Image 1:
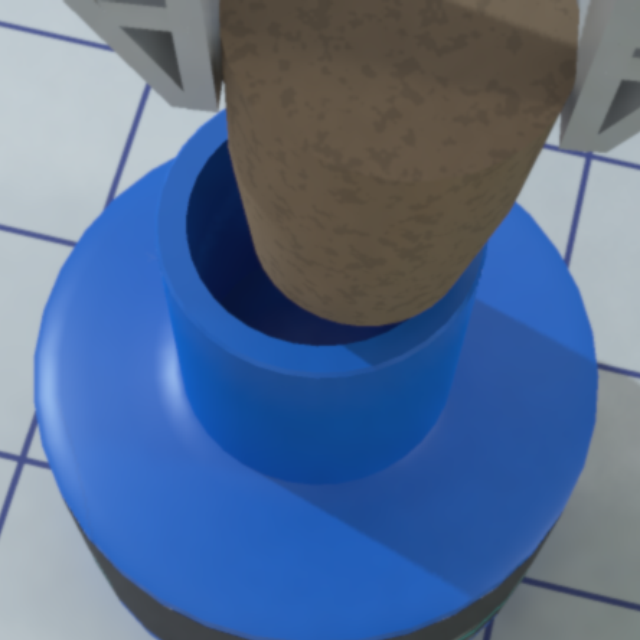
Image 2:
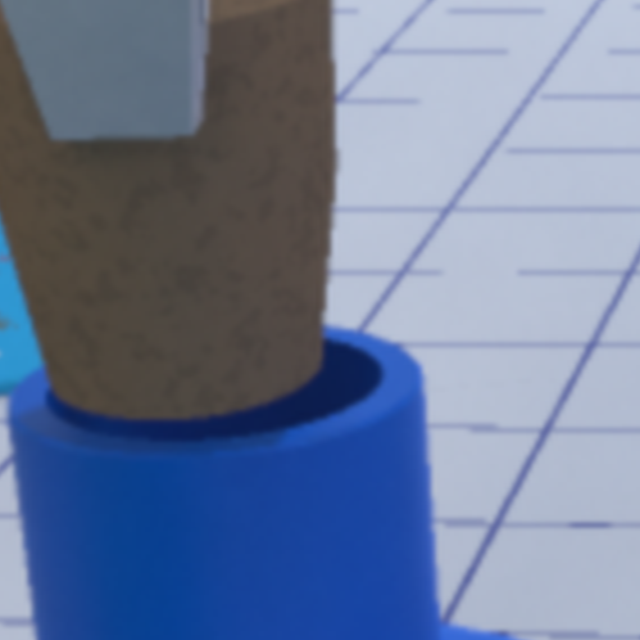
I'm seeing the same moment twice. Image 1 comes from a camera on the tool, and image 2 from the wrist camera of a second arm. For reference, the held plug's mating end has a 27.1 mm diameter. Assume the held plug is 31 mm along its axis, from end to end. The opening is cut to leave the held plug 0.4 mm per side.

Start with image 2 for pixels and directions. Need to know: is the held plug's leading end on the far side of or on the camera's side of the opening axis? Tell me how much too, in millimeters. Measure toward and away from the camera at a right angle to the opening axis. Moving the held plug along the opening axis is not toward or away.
camera's side, 4 mm
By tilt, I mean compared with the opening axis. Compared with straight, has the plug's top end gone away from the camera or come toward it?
Toward
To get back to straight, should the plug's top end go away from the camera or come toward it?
Away
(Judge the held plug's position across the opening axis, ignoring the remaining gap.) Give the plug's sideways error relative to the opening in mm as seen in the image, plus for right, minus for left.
-2 mm
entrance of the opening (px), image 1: (321, 222)
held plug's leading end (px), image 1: (361, 226)
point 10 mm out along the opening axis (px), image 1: (323, 168)
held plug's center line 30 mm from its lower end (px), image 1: (400, 32)
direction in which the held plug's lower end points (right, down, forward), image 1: [-0.09, 0.31, 0.95]
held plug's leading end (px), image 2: (185, 367)
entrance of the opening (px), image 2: (214, 384)
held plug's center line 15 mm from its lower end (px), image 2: (166, 187)
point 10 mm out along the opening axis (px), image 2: (203, 265)
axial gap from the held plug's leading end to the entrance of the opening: 3 mm
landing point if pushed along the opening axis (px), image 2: (188, 401)
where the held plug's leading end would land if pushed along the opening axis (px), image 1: (360, 240)
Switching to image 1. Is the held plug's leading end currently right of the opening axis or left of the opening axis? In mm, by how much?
right, 4 mm
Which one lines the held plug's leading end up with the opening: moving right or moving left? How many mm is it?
left, 4 mm
